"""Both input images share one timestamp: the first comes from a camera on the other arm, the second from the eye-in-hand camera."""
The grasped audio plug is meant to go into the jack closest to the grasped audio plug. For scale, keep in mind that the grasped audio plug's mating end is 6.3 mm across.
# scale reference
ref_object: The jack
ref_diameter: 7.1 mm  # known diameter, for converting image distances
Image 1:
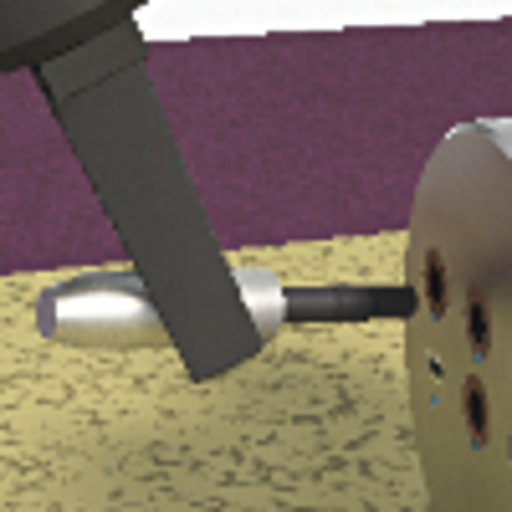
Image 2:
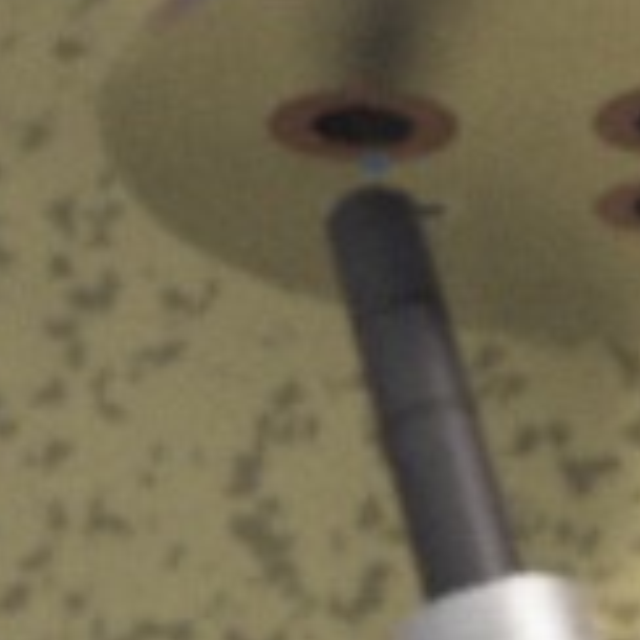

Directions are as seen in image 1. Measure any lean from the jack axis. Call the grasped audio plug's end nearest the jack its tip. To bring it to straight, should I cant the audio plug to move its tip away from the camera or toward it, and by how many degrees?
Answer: Tip toward the camera, 18.9°
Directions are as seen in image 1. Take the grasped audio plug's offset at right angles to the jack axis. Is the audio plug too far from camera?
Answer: Yes
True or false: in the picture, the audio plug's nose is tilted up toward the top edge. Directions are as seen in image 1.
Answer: False
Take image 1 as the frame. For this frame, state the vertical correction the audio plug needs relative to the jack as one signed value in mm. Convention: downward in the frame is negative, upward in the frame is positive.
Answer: +2.6 mm
